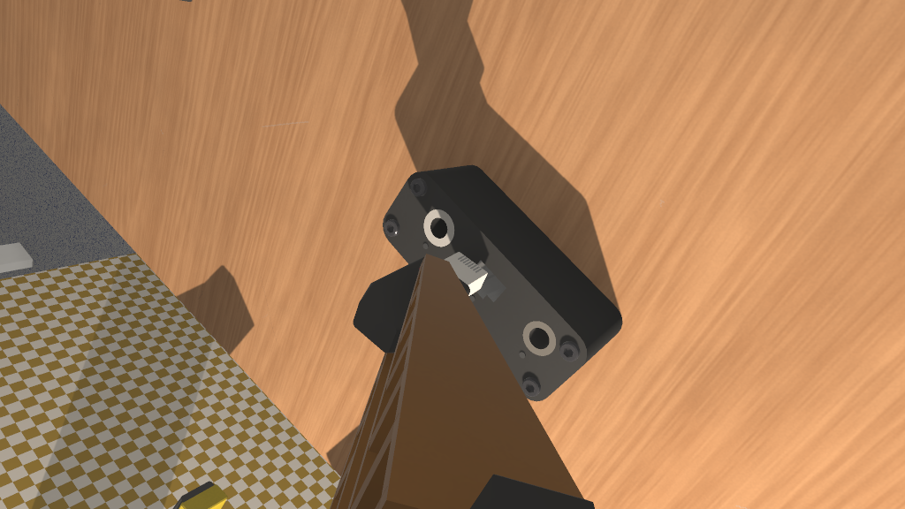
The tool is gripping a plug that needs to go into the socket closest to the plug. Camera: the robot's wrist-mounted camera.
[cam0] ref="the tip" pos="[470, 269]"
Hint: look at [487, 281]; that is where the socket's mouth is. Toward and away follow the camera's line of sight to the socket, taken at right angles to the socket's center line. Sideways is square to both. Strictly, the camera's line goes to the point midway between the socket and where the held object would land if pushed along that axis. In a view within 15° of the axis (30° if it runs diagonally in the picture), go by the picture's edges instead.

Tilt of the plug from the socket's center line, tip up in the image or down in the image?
Up
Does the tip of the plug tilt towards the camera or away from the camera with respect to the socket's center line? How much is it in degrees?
Towards, 3 deg
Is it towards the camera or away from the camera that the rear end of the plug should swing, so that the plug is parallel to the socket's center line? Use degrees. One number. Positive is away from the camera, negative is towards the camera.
-3
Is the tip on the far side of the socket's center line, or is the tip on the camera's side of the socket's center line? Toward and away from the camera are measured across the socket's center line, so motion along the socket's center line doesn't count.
Far side
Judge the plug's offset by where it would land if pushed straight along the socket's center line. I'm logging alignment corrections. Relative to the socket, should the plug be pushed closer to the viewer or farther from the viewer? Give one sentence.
It should be pushed closer to the viewer.
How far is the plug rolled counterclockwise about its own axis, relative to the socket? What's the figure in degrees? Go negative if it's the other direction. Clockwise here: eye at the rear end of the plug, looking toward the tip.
11
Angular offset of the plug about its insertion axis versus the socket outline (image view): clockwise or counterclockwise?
counterclockwise
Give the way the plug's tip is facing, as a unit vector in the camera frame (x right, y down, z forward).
[0.56, -0.30, 0.77]
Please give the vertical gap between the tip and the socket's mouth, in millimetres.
3.7 mm
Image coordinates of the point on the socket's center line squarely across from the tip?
[481, 284]
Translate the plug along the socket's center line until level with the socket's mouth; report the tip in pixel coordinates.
[476, 267]
